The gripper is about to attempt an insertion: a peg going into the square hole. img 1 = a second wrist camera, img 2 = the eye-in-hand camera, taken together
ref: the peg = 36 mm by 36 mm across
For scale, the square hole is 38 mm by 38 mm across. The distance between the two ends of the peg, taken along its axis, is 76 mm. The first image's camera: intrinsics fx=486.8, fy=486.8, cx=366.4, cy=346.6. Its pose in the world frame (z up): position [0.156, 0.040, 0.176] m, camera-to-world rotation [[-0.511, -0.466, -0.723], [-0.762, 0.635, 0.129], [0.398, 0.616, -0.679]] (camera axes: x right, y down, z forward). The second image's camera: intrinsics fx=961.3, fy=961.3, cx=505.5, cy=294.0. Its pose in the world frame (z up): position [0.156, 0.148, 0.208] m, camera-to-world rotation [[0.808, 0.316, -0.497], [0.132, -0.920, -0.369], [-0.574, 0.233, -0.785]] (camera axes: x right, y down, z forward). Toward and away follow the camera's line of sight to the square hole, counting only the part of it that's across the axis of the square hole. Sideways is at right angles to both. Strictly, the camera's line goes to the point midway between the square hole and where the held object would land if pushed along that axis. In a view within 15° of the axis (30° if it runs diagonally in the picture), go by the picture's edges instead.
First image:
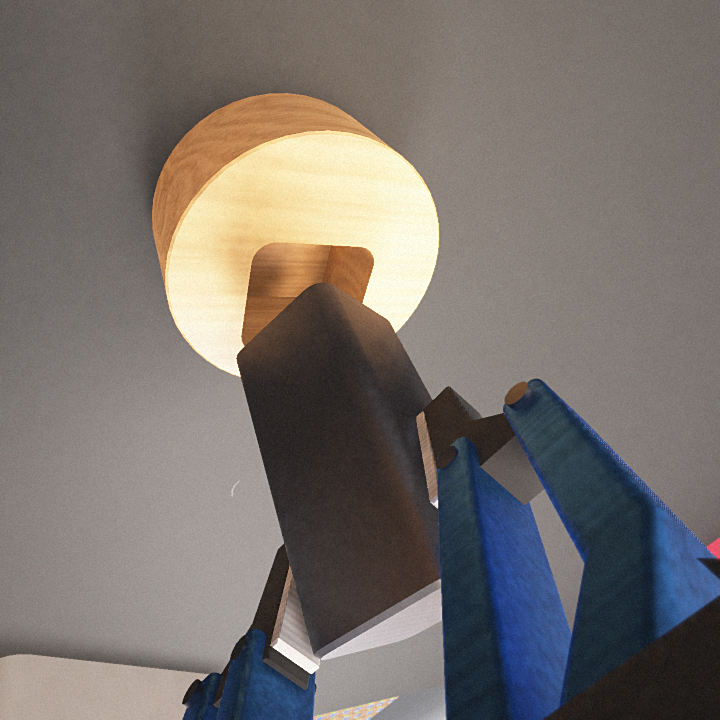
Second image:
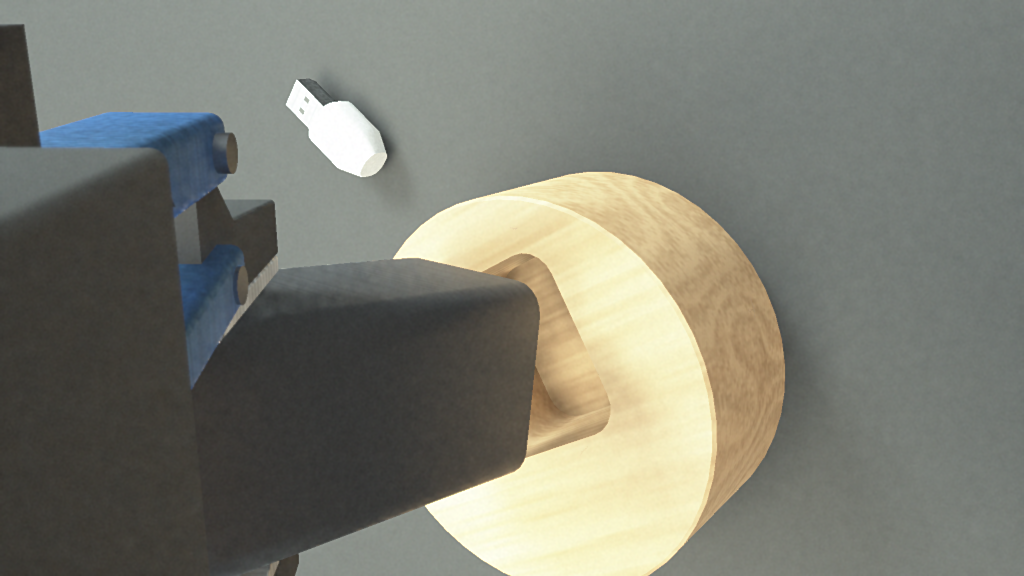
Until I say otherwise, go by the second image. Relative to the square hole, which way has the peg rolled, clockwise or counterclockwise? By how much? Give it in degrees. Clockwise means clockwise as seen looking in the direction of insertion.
31 degrees clockwise

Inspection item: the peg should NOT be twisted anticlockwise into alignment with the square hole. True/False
False

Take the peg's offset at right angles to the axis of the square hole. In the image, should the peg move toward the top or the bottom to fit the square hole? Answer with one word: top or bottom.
bottom

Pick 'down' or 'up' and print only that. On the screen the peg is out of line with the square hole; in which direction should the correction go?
down
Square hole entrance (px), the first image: [308, 300]
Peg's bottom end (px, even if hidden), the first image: [316, 340]
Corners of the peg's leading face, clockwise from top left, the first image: [232, 358], [318, 277], [391, 324], [314, 388]
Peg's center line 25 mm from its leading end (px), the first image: [344, 409]
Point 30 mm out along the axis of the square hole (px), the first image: [344, 363]
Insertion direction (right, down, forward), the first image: [-0.40, -0.62, 0.68]
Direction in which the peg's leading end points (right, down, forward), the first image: [-0.35, -0.73, 0.59]
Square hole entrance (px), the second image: [508, 364]
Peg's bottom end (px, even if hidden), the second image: [461, 361]
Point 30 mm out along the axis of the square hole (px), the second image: [411, 413]
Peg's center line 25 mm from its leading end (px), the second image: [363, 383]
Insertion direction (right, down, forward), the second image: [0.57, -0.23, 0.79]
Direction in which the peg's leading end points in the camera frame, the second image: [0.63, -0.09, 0.77]
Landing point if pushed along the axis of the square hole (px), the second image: [503, 341]
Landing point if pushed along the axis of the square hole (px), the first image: [301, 313]

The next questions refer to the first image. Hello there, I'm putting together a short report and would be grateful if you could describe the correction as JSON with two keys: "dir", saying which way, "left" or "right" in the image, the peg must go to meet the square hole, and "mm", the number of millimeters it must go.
{"dir": "right", "mm": 3.6}
